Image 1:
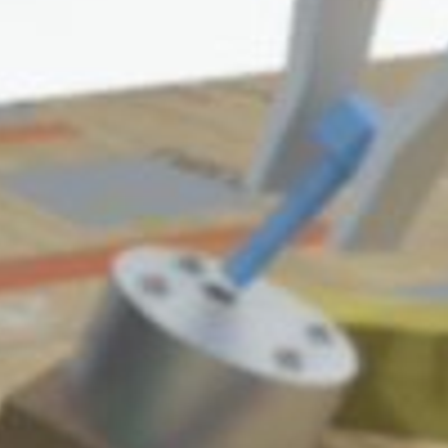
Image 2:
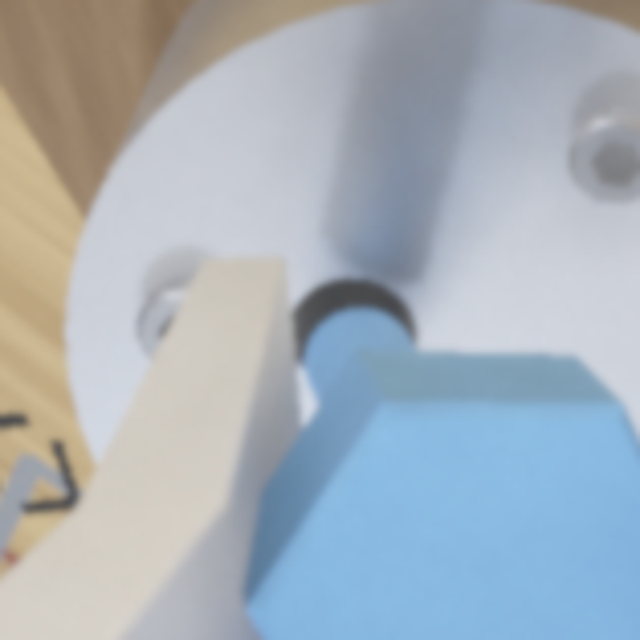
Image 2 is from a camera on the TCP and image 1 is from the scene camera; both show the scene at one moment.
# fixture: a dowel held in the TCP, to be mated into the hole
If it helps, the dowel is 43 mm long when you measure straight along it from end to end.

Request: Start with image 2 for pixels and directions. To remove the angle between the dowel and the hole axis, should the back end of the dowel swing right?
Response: no
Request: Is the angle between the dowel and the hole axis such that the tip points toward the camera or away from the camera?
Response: away
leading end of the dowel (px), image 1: (231, 278)
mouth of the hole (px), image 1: (219, 293)
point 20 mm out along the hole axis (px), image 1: (260, 206)
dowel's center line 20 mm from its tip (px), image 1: (299, 207)
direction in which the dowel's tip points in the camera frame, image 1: [-0.69, 0.72, 0.03]
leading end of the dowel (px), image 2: (359, 362)
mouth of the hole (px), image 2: (353, 335)
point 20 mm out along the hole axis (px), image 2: (325, 503)
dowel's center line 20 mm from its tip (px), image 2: (409, 452)
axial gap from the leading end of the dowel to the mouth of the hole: 4.0 mm
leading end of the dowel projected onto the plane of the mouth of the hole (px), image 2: (364, 332)
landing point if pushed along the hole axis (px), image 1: (222, 295)
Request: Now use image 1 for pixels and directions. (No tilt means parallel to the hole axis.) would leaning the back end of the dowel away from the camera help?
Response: no
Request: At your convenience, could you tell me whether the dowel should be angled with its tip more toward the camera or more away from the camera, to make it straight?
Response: Away
